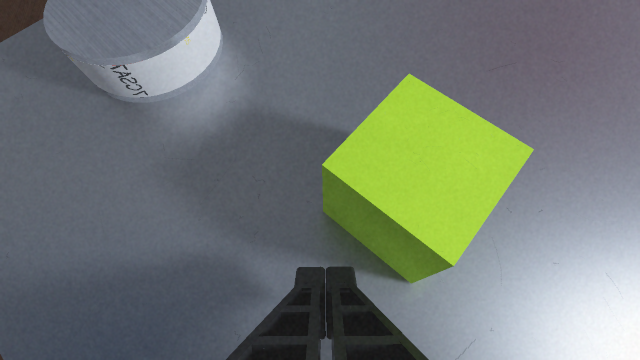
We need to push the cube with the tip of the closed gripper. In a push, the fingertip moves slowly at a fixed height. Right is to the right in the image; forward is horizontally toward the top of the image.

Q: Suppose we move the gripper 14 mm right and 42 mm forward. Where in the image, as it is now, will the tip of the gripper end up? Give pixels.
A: (357, 184)

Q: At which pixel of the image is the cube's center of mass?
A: (410, 185)

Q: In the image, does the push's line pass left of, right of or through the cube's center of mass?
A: Left of it

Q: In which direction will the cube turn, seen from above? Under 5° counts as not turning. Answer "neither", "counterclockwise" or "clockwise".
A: clockwise
